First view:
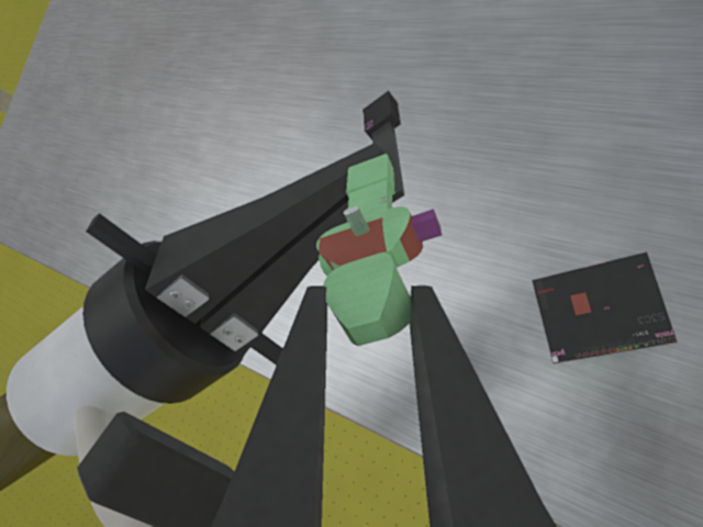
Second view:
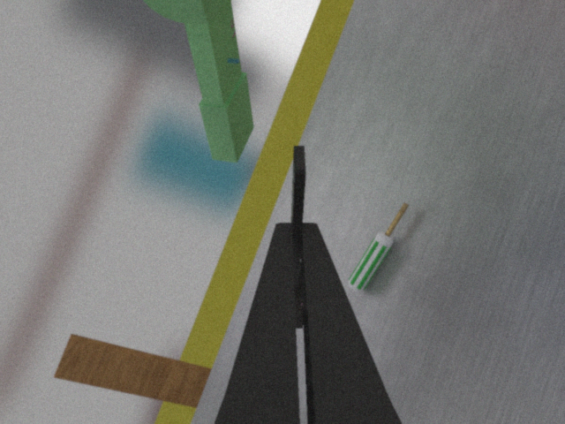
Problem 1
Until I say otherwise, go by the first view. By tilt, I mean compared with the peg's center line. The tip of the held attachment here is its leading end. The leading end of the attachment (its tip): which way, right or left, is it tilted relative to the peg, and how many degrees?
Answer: Right, 2°

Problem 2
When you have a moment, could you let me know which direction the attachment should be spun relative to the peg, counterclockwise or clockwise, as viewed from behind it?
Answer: Counterclockwise

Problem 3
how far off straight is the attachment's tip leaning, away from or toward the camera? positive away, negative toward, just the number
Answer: +3°

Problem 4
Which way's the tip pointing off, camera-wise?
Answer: Away from the camera.

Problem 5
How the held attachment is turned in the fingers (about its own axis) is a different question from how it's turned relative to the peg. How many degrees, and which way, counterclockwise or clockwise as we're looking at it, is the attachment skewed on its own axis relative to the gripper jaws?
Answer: 23 degrees counterclockwise

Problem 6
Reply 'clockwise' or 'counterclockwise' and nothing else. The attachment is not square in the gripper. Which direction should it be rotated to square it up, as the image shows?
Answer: clockwise

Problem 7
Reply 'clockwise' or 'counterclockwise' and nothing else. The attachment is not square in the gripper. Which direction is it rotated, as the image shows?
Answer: counterclockwise

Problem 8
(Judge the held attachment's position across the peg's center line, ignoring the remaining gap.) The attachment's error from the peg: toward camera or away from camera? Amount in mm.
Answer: Toward camera, 18 mm.

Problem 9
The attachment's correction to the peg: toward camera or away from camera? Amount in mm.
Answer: Away from camera, 18 mm.

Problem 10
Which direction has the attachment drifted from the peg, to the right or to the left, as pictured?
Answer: It has drifted to the left.

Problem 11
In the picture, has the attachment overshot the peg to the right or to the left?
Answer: It has overshot to the left.
